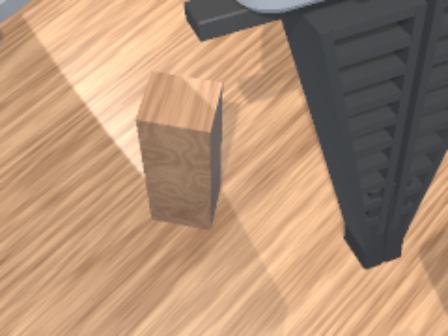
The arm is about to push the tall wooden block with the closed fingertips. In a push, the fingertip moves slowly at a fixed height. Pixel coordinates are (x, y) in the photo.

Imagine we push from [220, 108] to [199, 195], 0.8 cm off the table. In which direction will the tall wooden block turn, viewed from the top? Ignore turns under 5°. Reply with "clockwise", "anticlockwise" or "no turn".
clockwise
